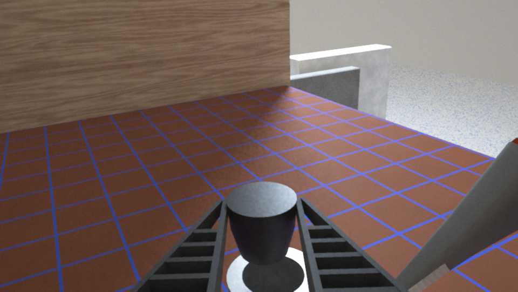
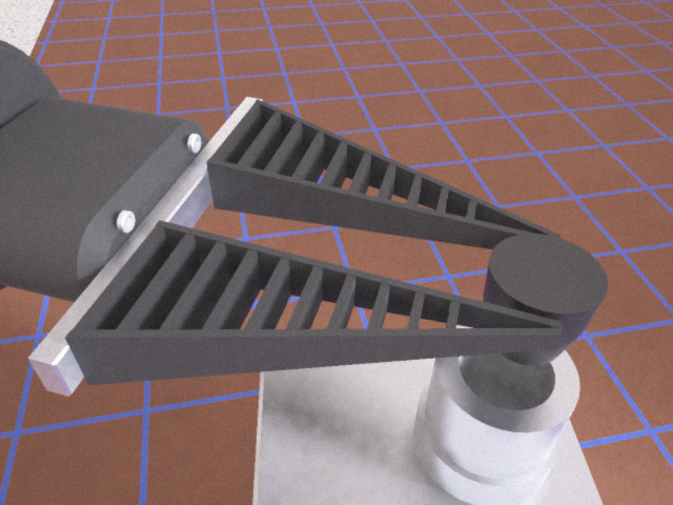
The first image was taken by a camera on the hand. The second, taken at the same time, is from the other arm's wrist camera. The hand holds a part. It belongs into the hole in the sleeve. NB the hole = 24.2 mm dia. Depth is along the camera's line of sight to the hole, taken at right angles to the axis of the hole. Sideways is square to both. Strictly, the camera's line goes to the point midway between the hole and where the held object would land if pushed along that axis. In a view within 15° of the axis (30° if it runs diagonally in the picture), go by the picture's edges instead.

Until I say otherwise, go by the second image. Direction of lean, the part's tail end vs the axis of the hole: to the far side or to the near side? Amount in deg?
0°
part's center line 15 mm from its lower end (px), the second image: (539, 293)

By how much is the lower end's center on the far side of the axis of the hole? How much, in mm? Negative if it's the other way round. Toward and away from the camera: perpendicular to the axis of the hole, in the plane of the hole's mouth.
3.5

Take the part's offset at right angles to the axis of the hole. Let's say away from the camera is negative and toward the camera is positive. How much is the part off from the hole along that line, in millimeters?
-3.5 mm
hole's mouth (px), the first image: (273, 274)
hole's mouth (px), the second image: (506, 368)
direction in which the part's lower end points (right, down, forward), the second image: [-0.01, 0.74, 0.67]
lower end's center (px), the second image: (523, 335)
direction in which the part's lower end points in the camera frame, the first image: [0.05, 0.93, 0.37]

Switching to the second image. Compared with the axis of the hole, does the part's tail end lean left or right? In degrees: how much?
0°
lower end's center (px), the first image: (264, 249)
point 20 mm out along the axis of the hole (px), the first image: (271, 230)
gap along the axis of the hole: 10.2 mm
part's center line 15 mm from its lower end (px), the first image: (262, 215)
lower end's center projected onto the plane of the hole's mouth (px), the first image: (264, 271)
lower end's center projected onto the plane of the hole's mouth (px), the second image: (514, 360)

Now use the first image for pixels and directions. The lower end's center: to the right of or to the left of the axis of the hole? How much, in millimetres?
3.2 mm left

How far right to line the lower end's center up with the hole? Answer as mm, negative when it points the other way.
3.2
